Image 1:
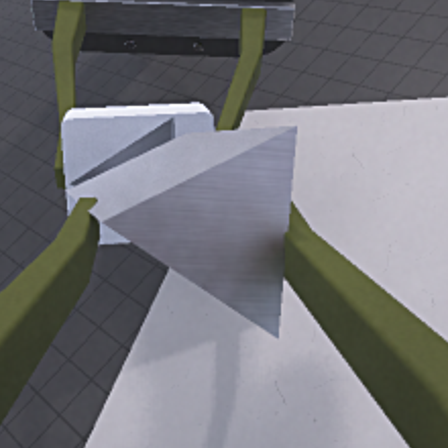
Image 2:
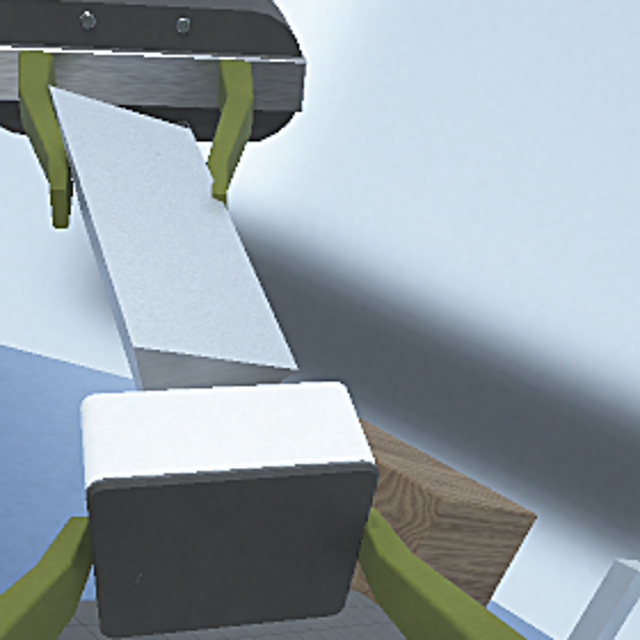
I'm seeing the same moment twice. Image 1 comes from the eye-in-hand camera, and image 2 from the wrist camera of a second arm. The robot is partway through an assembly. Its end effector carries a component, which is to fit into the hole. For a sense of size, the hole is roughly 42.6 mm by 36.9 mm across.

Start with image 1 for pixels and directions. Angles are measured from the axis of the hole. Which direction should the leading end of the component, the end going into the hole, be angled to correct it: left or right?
right
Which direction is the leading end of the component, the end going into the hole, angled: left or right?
left
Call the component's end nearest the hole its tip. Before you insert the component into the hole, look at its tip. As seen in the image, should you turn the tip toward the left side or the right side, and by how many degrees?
The right side, 8 degrees
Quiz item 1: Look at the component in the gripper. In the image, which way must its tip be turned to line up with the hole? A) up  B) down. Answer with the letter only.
A
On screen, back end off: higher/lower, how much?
Higher, 10°
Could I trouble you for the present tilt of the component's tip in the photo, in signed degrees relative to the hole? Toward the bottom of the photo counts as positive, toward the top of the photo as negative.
+10°
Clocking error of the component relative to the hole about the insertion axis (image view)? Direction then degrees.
CW 9 deg
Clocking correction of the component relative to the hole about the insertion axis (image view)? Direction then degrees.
CCW 9 deg
